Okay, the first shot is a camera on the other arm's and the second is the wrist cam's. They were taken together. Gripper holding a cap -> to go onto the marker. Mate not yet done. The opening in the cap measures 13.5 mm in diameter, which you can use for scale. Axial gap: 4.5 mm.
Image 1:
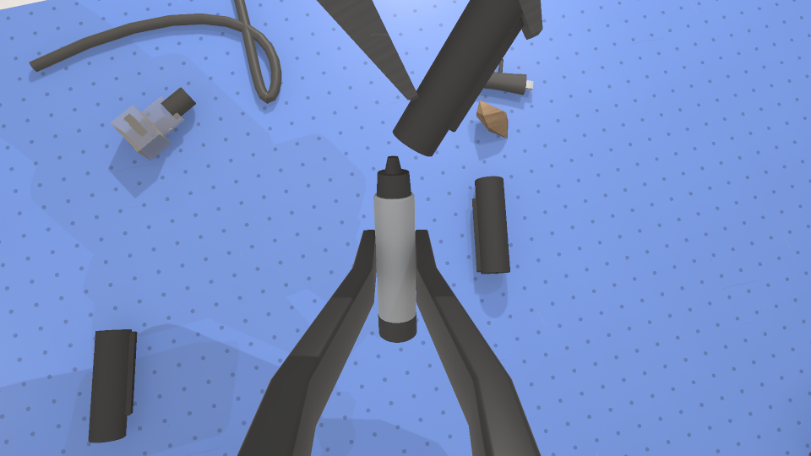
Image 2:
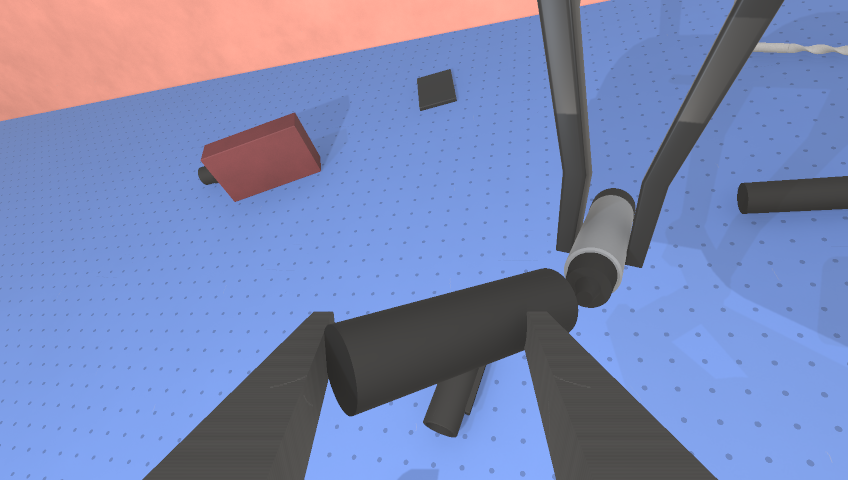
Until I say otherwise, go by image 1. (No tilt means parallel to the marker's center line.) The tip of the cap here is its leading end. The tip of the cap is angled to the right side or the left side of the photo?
It is angled to the left side.
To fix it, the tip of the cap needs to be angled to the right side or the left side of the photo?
It needs to be angled to the right side.
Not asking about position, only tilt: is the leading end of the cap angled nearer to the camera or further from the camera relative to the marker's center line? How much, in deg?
4° further
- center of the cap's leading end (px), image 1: [412, 144]
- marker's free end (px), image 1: [392, 157]
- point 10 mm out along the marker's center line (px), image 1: [392, 128]
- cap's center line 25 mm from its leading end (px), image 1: [450, 81]
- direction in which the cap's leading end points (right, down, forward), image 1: [-0.51, 0.79, 0.34]
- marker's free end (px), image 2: [584, 298]
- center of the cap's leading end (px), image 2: [551, 301]
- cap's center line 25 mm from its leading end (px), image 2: [469, 327]
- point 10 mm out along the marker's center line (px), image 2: [577, 319]
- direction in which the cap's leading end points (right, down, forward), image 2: [0.85, -0.15, 0.51]
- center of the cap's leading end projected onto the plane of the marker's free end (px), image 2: [555, 293]
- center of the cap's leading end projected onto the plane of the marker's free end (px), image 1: [412, 156]
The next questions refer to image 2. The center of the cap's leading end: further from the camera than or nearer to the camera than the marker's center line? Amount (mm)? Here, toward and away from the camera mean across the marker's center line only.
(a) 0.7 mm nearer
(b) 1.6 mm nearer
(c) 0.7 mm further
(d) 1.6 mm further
d
